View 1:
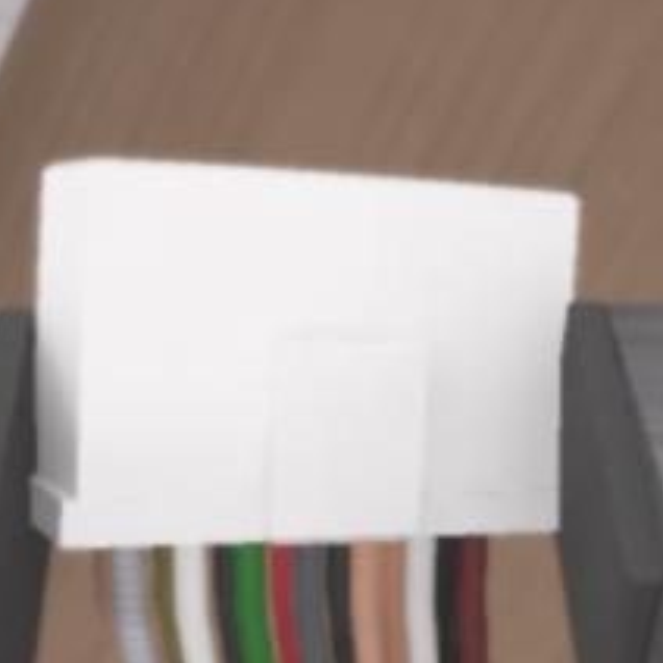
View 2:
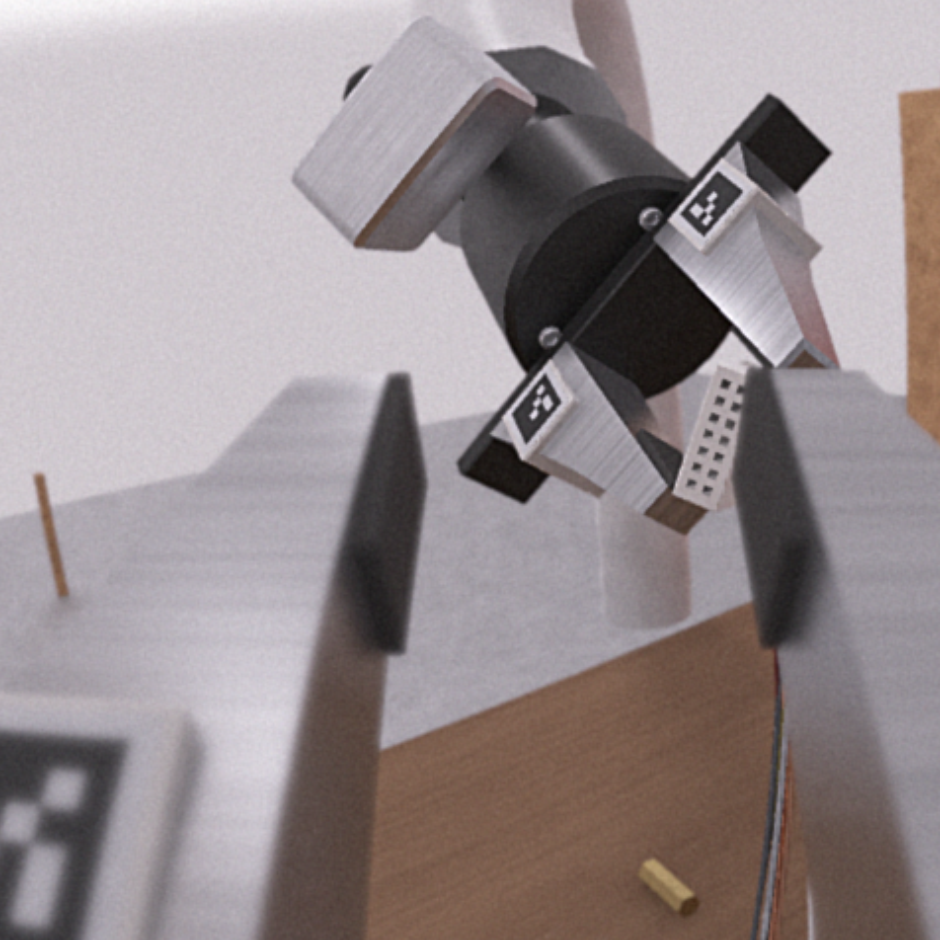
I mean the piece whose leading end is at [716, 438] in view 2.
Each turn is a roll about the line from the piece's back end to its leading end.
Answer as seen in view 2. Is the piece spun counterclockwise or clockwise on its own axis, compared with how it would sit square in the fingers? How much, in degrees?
Counterclockwise, 23°

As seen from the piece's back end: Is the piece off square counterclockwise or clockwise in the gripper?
Clockwise

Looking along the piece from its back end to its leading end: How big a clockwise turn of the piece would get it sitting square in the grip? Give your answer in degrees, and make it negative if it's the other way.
-23

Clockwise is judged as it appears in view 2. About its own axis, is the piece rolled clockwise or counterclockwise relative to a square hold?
Counterclockwise
